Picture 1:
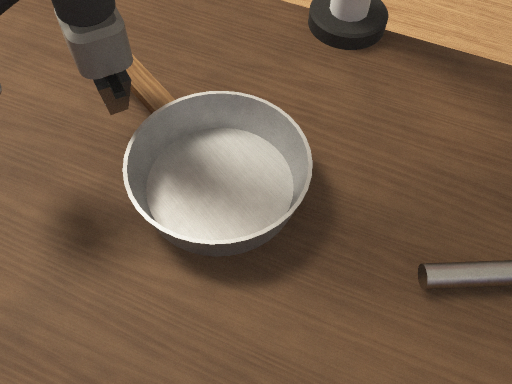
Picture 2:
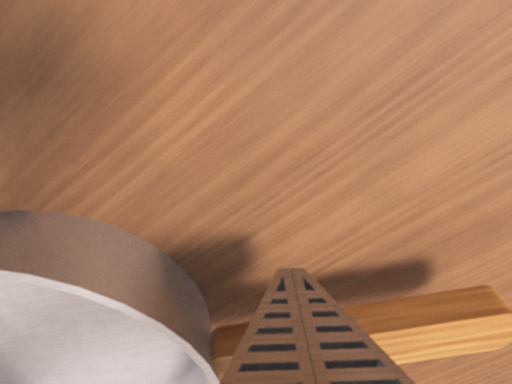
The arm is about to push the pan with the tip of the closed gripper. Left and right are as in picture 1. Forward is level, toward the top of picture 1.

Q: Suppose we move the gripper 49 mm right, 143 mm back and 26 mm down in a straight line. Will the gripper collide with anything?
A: Yes
